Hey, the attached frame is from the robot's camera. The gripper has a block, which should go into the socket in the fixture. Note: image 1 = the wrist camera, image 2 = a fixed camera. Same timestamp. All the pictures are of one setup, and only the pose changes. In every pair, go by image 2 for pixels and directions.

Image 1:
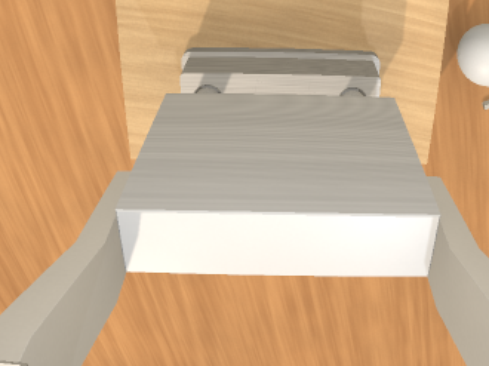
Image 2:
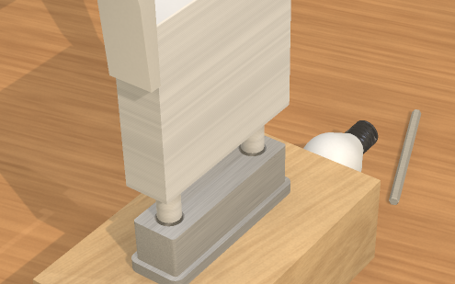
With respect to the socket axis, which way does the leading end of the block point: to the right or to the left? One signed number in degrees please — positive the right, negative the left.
0
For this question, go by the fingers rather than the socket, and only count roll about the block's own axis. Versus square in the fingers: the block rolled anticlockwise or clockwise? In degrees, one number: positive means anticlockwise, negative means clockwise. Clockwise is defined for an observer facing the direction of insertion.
0
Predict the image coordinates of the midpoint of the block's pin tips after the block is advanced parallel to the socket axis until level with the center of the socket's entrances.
(212, 181)

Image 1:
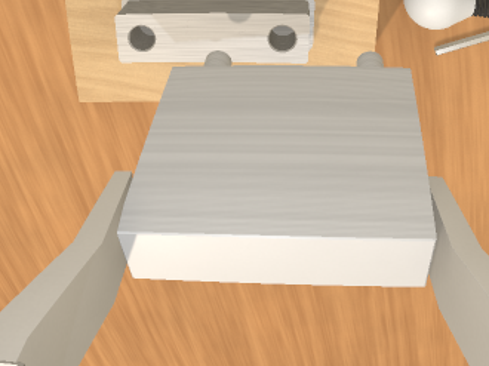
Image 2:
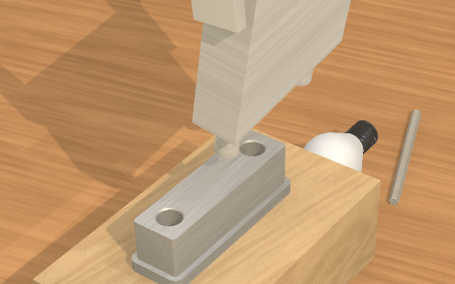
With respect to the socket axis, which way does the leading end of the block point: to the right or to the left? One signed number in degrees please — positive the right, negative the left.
-7
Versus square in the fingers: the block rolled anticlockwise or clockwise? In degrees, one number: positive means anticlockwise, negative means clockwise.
+3
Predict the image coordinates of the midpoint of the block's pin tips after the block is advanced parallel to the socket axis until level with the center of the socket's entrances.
(263, 145)

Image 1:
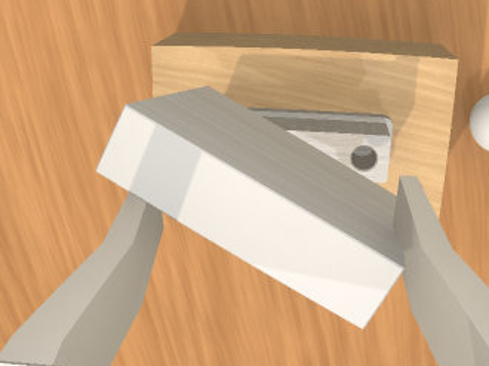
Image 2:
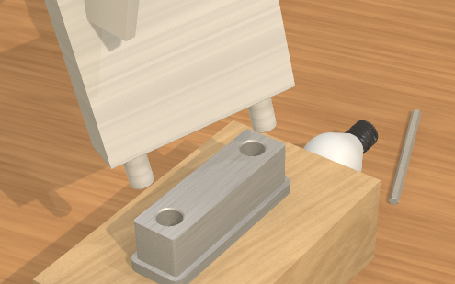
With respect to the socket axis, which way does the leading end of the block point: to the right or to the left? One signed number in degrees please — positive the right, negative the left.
+10
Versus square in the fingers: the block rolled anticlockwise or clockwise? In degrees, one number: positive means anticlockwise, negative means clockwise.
-28
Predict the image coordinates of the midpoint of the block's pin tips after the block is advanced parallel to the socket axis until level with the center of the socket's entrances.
(205, 177)
